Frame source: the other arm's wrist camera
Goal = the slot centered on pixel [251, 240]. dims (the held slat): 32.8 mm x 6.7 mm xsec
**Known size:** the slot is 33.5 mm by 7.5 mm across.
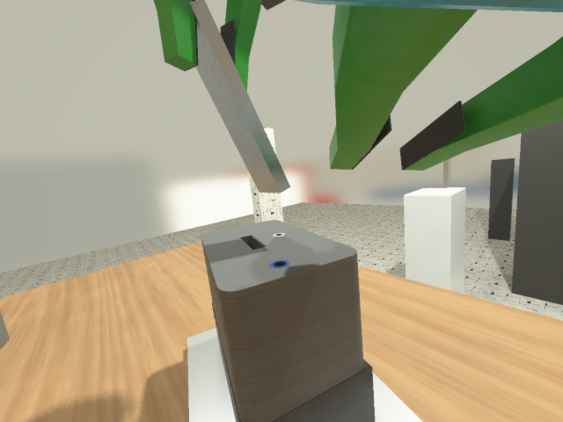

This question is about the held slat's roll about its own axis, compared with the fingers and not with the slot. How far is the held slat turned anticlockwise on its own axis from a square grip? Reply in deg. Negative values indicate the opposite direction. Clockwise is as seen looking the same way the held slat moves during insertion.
-35

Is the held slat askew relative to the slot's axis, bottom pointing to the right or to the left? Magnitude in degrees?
right, 19°

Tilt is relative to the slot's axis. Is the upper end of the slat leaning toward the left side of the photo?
Yes

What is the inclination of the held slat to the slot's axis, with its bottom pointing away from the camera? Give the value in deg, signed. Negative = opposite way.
6

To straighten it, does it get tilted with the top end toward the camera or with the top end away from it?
Top away

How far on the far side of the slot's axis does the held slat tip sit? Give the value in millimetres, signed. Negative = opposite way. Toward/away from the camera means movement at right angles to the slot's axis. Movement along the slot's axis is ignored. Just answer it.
-4
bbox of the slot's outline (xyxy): [239, 234, 266, 249]
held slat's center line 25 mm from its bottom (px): (254, 150)
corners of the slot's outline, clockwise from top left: (239, 236), (250, 234), (266, 246), (253, 249)
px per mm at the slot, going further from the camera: 0.5
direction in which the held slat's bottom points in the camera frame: [0.42, 0.86, 0.27]
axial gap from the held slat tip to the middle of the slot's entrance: 30 mm
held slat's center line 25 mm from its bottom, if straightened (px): (268, 146)
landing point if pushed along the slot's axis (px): (279, 239)
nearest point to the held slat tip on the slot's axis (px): (244, 193)
